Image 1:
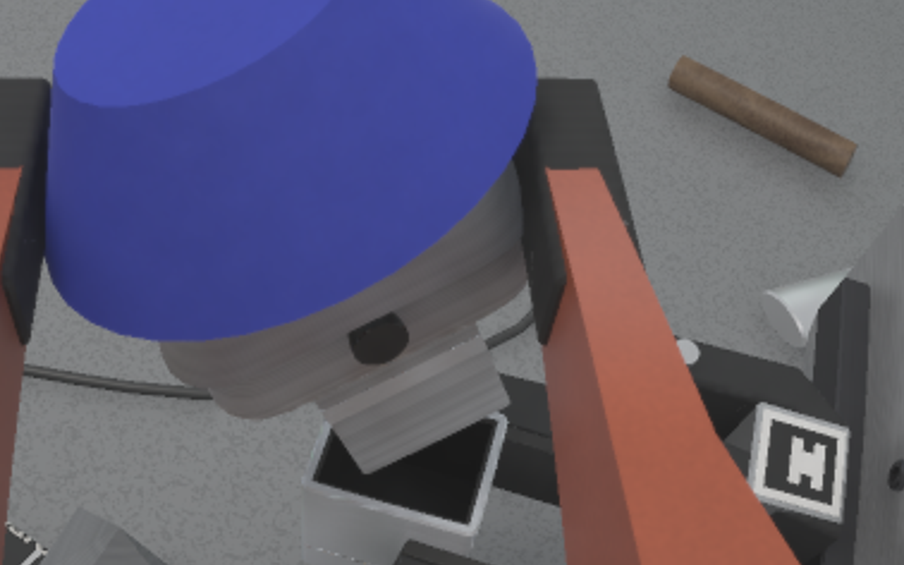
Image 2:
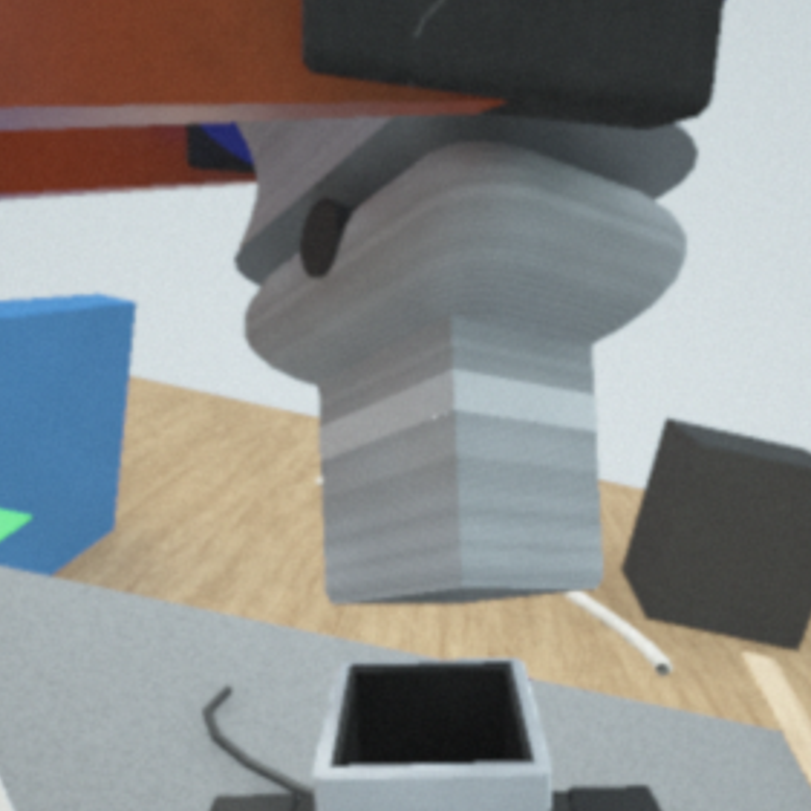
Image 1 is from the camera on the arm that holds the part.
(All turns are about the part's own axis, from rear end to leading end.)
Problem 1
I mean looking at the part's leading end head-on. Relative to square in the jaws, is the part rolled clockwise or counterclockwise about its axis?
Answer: Clockwise

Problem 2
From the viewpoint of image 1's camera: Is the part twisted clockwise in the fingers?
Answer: No
